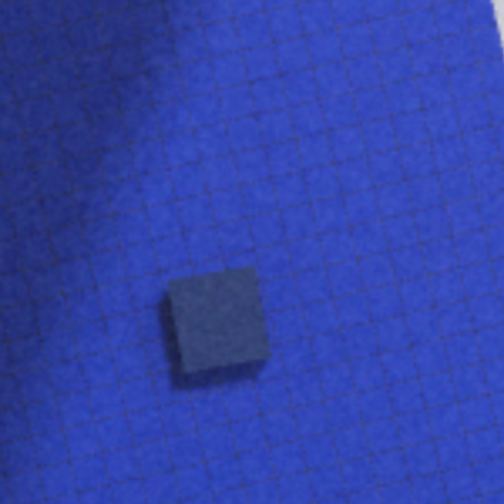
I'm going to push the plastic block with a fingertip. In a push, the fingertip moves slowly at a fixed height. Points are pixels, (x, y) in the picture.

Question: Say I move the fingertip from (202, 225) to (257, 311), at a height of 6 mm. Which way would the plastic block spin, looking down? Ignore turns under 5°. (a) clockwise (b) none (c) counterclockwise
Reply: a
